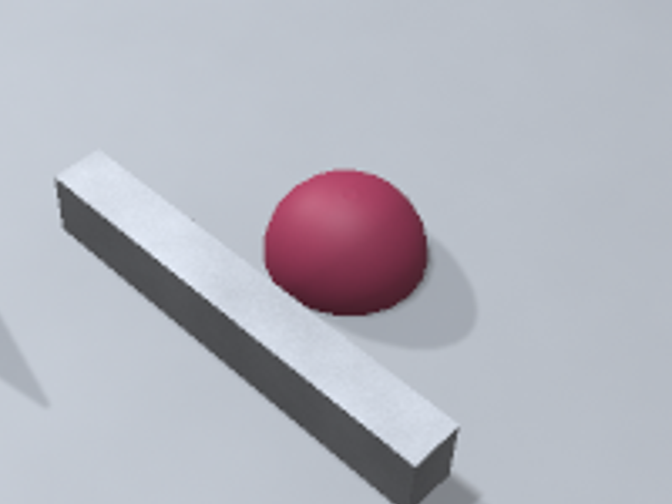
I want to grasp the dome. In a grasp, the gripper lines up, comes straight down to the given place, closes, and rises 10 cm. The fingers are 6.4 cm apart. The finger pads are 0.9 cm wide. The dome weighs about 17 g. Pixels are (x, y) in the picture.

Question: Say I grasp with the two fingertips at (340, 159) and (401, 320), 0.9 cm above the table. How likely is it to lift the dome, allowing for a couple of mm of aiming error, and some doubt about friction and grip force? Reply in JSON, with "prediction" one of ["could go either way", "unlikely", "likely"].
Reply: {"prediction": "could go either way"}
